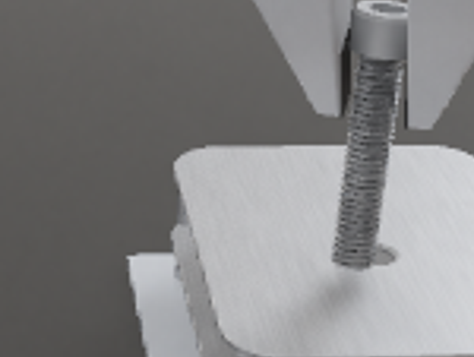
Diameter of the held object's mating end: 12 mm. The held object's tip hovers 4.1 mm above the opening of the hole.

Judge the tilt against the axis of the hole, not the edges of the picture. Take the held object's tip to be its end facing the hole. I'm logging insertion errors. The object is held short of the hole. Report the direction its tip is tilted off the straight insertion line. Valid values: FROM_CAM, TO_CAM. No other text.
TO_CAM
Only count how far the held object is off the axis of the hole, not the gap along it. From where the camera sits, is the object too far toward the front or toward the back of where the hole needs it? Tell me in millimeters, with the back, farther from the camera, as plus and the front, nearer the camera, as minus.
-15.1 mm
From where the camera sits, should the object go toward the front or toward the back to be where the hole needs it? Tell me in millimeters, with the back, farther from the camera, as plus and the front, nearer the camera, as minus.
+15.1 mm
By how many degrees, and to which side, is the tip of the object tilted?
3° to the left
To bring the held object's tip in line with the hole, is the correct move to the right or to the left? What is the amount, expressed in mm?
5.4 mm right
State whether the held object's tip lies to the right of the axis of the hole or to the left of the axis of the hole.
Left
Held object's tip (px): [352, 262]
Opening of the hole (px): [373, 254]
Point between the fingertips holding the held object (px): [377, 110]
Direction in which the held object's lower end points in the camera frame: [-0.09, 0.93, 0.36]
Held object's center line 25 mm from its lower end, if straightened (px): [359, 177]
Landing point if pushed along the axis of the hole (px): [350, 276]
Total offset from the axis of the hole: 16.0 mm
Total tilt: 5 deg
